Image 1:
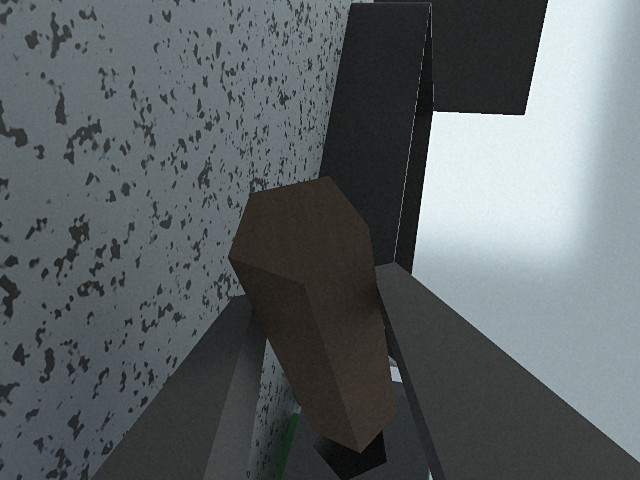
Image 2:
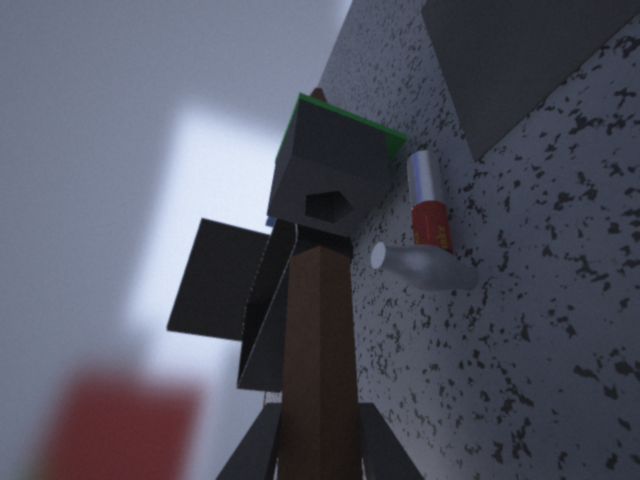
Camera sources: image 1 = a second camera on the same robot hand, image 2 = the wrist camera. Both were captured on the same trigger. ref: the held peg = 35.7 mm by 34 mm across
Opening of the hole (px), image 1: [351, 441]
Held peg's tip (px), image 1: [352, 408]
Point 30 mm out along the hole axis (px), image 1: [346, 417]
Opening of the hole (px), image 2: [327, 207]
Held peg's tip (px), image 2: [319, 261]
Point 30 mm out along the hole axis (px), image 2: [326, 243]
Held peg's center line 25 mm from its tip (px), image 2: [319, 300]
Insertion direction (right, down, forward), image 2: [0.05, -0.84, 0.54]
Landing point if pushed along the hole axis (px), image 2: [322, 204]
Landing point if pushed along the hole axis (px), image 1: [359, 446]
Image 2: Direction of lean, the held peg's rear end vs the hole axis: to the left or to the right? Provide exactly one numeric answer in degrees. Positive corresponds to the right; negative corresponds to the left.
3
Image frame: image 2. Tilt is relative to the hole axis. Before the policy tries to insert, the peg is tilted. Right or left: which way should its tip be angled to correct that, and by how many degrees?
Right, 3 degrees
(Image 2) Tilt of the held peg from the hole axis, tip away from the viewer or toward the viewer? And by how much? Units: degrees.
0°
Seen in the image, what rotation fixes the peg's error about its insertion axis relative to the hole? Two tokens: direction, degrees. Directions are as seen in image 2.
clockwise 22
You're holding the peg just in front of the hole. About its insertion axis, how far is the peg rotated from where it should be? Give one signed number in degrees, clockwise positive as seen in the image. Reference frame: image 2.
-22°
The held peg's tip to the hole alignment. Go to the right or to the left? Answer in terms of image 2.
Right
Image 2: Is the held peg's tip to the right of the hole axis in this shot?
No
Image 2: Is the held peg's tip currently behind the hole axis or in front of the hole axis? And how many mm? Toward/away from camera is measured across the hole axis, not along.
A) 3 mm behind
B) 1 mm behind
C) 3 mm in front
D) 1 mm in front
C
